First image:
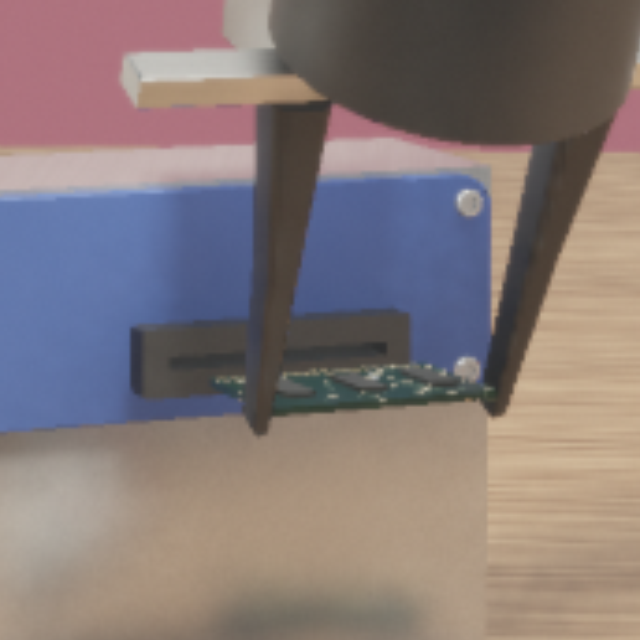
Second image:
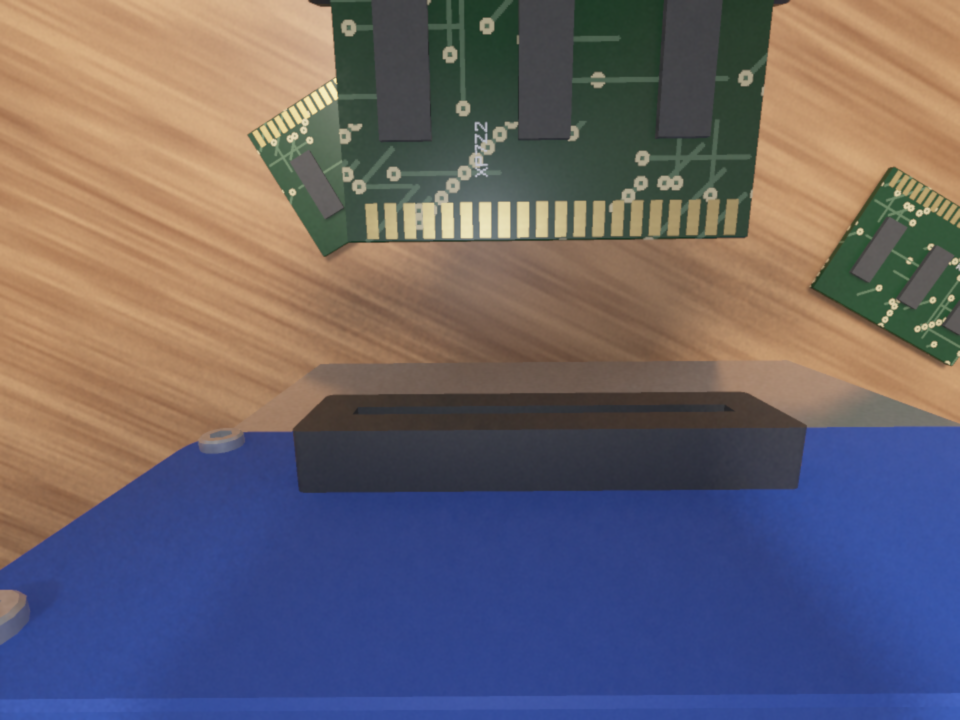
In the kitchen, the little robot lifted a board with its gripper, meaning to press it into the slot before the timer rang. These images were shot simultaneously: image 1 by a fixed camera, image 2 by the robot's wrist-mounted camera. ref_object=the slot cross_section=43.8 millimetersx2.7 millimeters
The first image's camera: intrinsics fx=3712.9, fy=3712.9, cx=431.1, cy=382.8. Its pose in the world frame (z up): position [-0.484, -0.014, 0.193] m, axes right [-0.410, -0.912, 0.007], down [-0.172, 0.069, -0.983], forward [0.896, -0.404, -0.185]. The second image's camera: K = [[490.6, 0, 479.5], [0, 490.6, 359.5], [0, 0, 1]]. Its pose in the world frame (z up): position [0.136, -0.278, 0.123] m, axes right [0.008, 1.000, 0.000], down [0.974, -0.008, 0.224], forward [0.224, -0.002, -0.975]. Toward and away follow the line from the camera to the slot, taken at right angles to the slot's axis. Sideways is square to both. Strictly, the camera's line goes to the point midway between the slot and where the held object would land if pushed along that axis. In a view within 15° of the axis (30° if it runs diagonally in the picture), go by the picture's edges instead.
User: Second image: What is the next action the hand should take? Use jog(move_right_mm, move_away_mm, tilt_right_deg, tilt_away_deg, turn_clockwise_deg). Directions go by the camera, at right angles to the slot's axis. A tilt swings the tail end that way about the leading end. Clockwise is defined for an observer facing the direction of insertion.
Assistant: jog(0.0, -0.2, 0, 0, 0)
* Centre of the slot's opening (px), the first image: (279, 356)
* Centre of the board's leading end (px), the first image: (318, 374)
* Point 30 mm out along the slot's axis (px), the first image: (341, 383)
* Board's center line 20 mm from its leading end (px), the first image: (361, 392)
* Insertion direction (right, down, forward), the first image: [-0.41, -0.17, 0.90]
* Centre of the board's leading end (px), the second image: (546, 240)
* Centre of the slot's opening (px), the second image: (542, 409)
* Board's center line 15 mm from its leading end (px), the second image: (549, 88)
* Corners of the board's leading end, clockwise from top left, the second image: (350, 243), (745, 238), (737, 238), (353, 243)
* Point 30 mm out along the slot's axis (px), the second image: (548, 132)
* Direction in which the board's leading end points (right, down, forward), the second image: [0.01, 0.97, 0.23]
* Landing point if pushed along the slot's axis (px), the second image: (542, 408)
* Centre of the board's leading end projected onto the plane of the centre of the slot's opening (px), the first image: (279, 357)
